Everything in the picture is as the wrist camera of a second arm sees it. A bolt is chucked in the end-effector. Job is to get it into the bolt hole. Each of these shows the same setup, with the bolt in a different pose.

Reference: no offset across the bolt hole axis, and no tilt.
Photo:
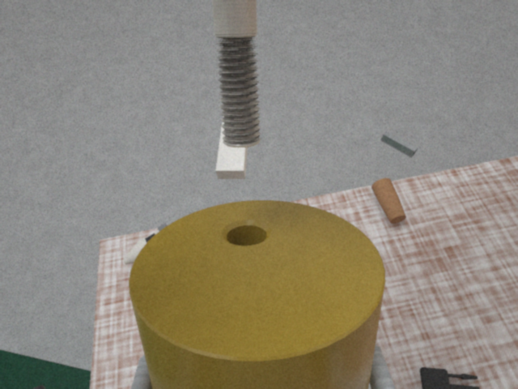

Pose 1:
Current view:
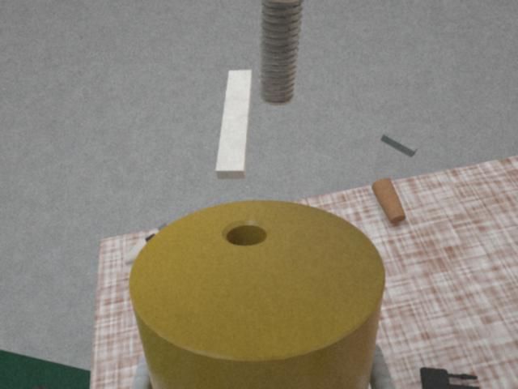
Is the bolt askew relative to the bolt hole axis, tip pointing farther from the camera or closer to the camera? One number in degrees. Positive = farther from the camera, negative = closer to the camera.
+18.5

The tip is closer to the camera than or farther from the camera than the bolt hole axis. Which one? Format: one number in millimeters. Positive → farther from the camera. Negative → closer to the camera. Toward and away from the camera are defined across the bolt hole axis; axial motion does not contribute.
+6.4

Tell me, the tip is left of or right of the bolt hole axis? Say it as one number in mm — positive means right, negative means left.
+5.6

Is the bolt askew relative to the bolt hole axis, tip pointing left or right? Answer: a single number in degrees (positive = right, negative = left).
-3.0
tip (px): (275, 97)
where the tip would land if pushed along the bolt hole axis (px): (276, 213)
